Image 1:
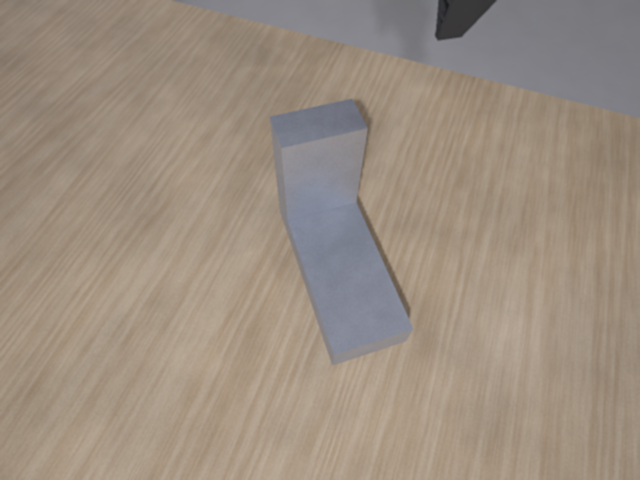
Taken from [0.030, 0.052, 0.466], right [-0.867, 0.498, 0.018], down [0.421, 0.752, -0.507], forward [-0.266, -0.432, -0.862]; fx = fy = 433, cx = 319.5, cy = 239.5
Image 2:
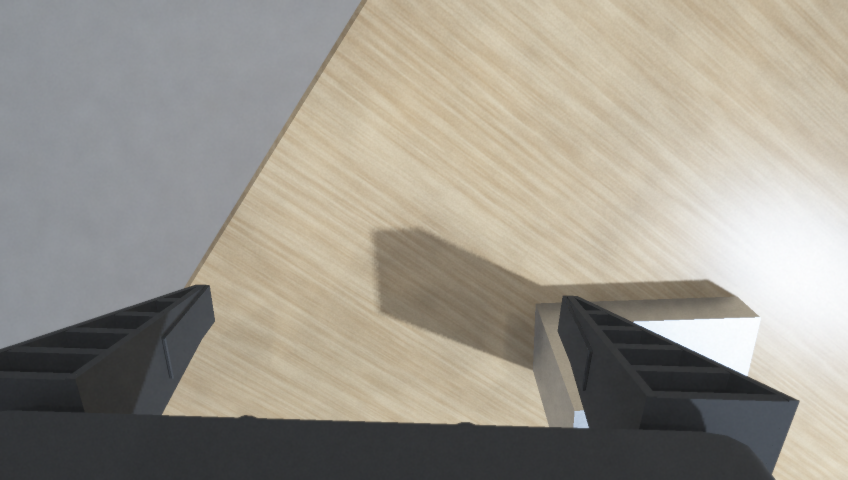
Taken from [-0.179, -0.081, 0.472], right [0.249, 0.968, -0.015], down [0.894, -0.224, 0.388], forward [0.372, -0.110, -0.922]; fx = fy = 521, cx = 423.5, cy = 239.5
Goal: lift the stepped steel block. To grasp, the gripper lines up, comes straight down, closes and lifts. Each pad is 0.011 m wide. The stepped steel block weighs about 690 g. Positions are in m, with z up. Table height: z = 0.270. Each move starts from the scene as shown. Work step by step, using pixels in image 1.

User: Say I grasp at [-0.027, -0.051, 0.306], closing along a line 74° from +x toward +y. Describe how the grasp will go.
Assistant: Open fingertips: [289, 124] and [335, 282]
Their height above the table: 0.036 m
Way in: clear.
The fingers overlap it by 0.033 m from their tips.
Width at the pads: 0.018 m
Once gripped, the pads press on it head-on.
Weight: about 690 g
Center of mass: [331, 227], 0.022 m horizontally from the middle of where it's gripped
The pads can hold that.
Answer: It's held firmly, and lifts cleanly.

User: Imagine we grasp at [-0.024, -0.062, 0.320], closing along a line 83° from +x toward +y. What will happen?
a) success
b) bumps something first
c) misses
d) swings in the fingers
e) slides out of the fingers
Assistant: Open fingertips: [256, 94] and [331, 244]
Their height above the table: 0.050 m
Way in: clear.
The fingers overlap it by 0.019 m from their tips.
Width at the pads: 0.018 m
Once gripped, the pads press on it head-on.
Weight: about 690 g
Center of mass: [331, 227], 0.027 m horizontally from the middle of where it's gripped
The pads can hold that.
Answer: a
